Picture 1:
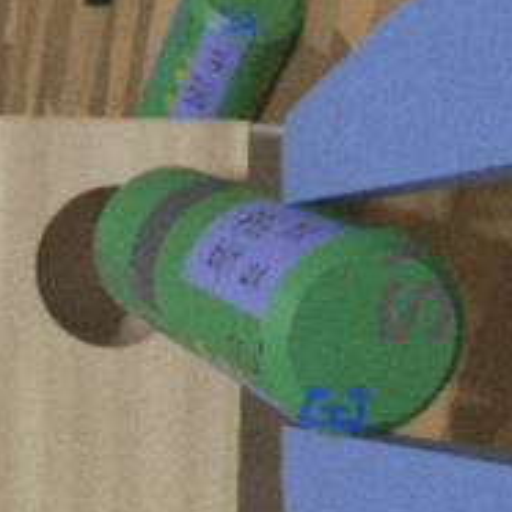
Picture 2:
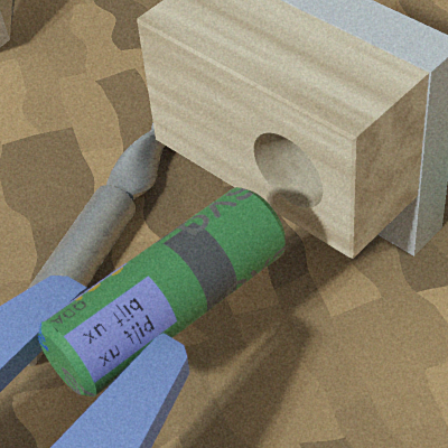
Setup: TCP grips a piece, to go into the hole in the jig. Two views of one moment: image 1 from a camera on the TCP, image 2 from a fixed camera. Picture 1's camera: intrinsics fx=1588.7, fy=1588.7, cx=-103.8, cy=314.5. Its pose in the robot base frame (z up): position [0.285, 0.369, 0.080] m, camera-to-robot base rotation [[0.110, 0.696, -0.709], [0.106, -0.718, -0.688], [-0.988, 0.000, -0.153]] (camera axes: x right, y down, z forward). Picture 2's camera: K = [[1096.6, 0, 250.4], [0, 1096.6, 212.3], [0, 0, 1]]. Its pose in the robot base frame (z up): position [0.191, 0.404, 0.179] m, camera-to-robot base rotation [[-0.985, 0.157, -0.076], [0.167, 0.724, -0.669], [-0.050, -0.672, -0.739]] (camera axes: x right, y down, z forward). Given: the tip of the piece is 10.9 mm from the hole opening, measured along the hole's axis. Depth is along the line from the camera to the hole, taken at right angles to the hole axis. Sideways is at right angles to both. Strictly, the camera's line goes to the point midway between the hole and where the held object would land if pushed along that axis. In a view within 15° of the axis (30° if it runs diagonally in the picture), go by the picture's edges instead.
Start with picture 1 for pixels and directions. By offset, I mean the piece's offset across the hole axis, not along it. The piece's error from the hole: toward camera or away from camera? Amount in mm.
Away from camera, 1 mm.
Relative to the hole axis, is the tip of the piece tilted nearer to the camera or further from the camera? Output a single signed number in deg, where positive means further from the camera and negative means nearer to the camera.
-1
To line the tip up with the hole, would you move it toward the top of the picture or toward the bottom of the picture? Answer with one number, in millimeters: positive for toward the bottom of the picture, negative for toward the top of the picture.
3
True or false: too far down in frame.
False
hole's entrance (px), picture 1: (114, 266)
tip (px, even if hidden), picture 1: (165, 242)
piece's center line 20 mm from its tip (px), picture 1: (240, 277)
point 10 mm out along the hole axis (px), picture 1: (144, 273)
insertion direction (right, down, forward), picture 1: [-0.15, -0.09, 0.98]
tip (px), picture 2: (261, 218)
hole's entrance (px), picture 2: (287, 170)
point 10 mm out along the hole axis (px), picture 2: (252, 201)
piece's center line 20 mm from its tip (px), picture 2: (177, 279)
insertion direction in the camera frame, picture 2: [0.66, -0.58, 0.48]
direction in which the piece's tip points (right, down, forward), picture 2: [0.73, -0.53, 0.43]
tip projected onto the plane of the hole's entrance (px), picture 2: (300, 184)
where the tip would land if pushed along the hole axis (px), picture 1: (131, 237)
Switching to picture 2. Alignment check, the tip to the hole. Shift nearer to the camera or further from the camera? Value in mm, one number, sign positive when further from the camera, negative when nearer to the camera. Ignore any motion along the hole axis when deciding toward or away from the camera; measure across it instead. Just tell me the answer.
0
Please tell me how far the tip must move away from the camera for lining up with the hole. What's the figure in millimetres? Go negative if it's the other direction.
0
